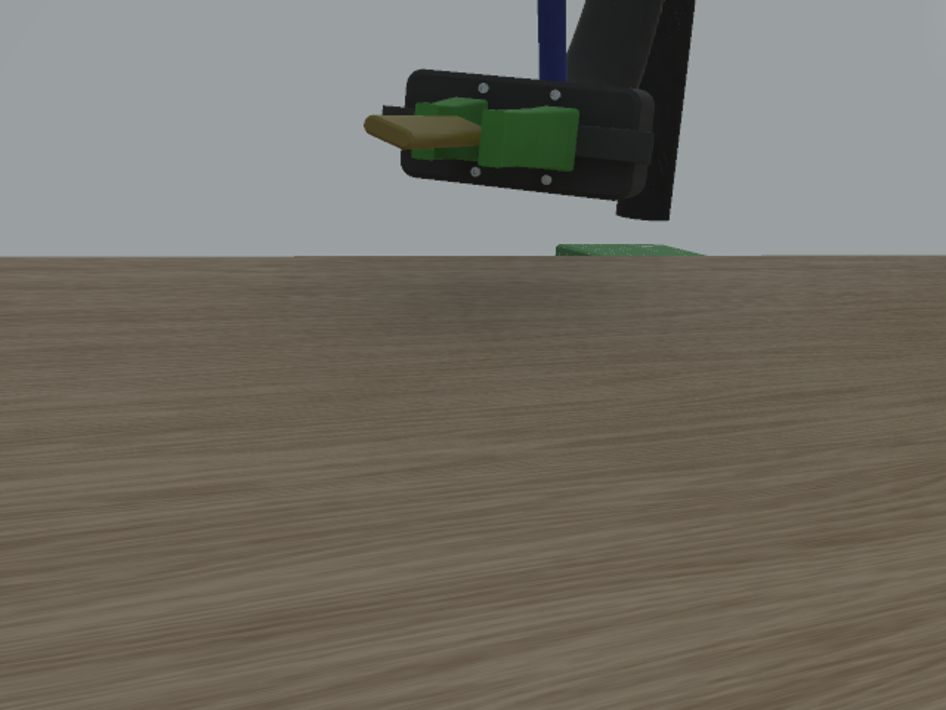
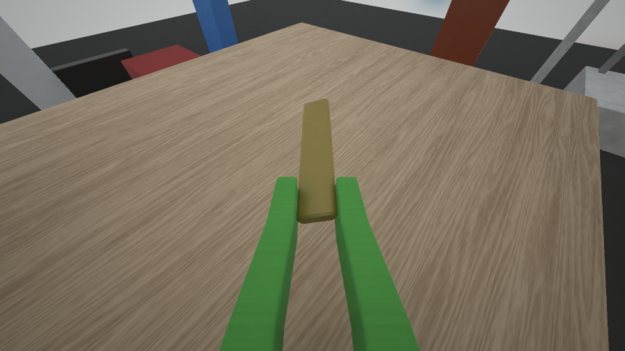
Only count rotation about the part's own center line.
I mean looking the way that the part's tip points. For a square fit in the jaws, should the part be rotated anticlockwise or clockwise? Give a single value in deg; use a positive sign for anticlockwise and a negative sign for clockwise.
-17.3
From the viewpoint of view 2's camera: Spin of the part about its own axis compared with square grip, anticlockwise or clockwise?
anticlockwise
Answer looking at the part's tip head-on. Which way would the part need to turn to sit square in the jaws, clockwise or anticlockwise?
anticlockwise
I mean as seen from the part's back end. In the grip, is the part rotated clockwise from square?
no
